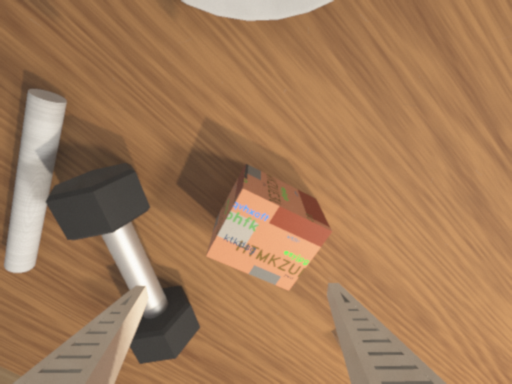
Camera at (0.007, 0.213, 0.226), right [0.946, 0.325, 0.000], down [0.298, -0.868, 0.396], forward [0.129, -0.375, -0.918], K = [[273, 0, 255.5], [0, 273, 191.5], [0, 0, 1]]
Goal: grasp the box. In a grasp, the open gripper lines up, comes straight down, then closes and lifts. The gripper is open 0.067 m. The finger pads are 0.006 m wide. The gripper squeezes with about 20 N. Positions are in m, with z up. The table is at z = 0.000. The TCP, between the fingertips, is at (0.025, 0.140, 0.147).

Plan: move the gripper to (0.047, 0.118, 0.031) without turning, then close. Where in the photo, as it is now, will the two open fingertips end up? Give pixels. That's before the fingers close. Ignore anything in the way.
(223, 213) and (306, 212)

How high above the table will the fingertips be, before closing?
0.031 m

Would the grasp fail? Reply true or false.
true

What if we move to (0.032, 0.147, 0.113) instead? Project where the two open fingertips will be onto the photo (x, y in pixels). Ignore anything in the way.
(190, 234) and (329, 232)

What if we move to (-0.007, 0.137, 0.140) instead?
(71, 262) and (244, 260)

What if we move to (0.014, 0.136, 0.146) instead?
(118, 289) and (296, 287)

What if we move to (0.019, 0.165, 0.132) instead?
(157, 213) and (330, 210)

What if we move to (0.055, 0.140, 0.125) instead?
(229, 271) and (374, 270)

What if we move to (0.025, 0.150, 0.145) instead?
(155, 266) and (337, 264)

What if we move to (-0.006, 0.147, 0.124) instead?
(99, 222) and (255, 220)

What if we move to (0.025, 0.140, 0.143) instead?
(151, 283) and (324, 281)
